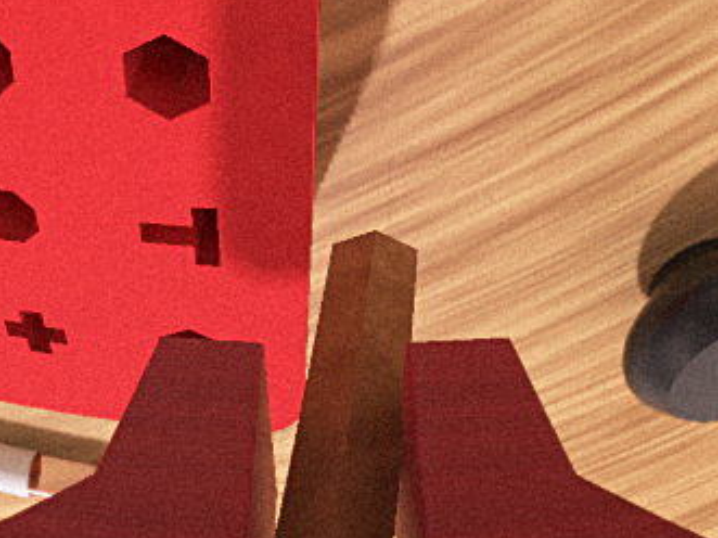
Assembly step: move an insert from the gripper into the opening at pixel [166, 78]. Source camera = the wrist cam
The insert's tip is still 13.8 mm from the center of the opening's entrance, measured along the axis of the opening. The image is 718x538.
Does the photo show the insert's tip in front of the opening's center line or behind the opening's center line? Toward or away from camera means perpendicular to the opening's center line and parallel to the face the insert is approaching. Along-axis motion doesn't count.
behind
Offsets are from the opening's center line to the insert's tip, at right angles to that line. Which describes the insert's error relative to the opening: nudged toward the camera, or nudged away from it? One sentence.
It's nudged away from the camera.
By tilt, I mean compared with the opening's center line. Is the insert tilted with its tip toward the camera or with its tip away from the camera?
It's tilted 3° with its tip toward the camera.
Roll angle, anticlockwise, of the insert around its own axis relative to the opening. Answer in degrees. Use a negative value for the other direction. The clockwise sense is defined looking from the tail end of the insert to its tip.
2
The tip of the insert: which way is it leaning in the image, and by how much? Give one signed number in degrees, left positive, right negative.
-6°
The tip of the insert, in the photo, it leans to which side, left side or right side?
right
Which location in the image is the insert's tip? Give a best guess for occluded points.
(374, 261)
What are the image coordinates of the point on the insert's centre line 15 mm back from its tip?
(355, 408)
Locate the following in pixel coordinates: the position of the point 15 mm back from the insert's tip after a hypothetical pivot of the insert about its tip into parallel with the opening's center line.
(381, 405)
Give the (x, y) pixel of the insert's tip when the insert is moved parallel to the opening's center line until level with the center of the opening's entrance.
(370, 164)
